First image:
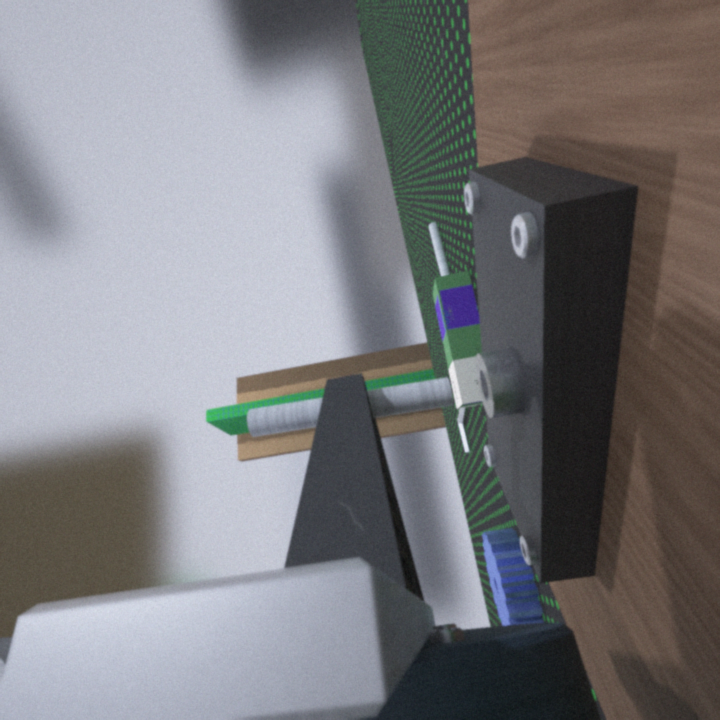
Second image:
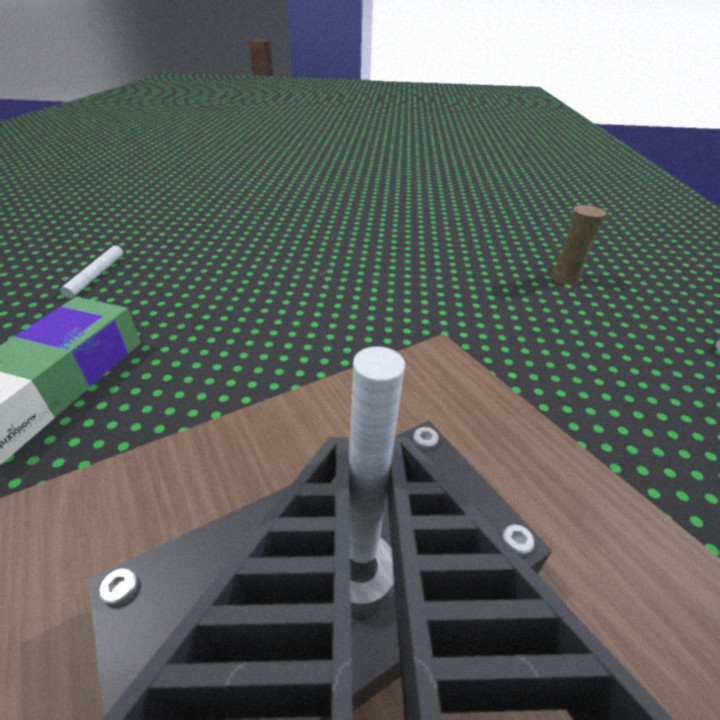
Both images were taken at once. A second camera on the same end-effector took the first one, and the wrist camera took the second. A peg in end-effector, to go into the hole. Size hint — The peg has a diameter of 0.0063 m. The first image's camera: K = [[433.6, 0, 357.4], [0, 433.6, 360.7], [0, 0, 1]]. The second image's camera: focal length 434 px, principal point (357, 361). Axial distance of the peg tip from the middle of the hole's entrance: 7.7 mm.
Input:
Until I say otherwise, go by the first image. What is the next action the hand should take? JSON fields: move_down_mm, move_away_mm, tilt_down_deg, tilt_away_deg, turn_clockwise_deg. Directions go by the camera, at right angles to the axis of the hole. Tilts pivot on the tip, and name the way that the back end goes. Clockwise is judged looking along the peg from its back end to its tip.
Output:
{"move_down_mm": 0.1, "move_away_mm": 0.1, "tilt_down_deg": 1, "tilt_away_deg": 1, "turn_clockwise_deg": 0}

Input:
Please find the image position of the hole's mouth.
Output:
(484, 385)

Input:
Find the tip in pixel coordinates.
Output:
(449, 391)

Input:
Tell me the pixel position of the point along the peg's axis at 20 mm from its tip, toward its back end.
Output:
(361, 405)

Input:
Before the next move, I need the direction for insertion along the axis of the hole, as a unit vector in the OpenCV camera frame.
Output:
[0.98, -0.18, -0.09]

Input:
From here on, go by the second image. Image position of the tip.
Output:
(362, 546)

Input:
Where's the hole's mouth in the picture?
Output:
(360, 565)

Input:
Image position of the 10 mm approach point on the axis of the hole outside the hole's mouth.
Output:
(361, 540)

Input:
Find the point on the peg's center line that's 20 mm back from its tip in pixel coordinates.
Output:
(367, 484)

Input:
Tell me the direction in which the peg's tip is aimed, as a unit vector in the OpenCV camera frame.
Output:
[-0.04, 0.77, 0.64]

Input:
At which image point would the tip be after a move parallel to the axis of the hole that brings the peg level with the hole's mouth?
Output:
(361, 565)

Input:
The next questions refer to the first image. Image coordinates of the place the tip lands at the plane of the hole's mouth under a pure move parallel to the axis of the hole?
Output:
(484, 385)

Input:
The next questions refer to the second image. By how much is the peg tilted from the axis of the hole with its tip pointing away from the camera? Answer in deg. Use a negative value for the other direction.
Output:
-0.5
